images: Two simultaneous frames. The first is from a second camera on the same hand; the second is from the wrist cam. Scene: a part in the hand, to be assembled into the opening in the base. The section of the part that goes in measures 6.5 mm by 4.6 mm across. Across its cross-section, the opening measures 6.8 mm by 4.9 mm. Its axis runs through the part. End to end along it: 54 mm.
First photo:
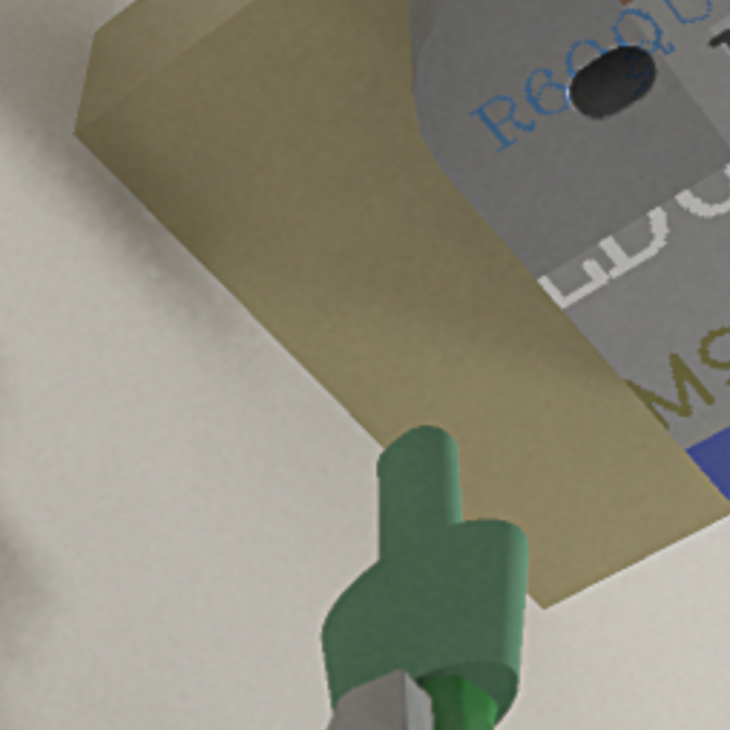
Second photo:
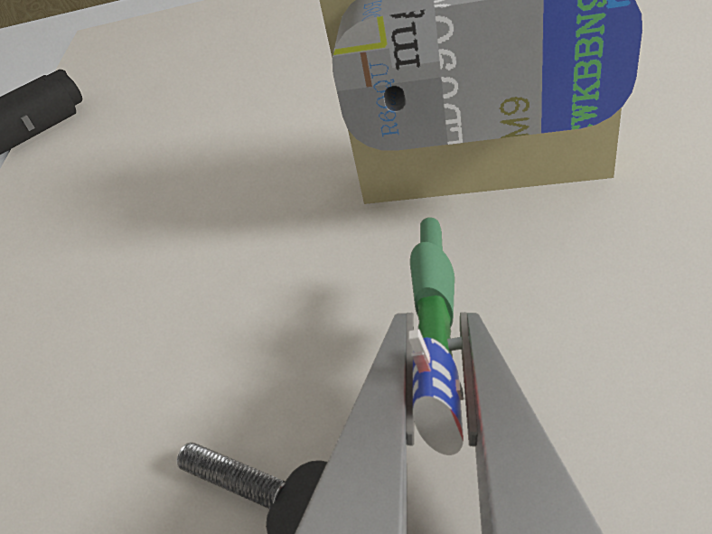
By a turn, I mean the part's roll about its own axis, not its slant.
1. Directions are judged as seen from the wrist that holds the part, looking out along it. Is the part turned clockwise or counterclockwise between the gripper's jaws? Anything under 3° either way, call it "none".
counterclockwise

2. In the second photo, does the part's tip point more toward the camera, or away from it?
away

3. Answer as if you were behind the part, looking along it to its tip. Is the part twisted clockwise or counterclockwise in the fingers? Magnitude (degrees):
counterclockwise, 14°

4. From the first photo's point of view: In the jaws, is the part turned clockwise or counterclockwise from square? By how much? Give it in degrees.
counterclockwise, 14°
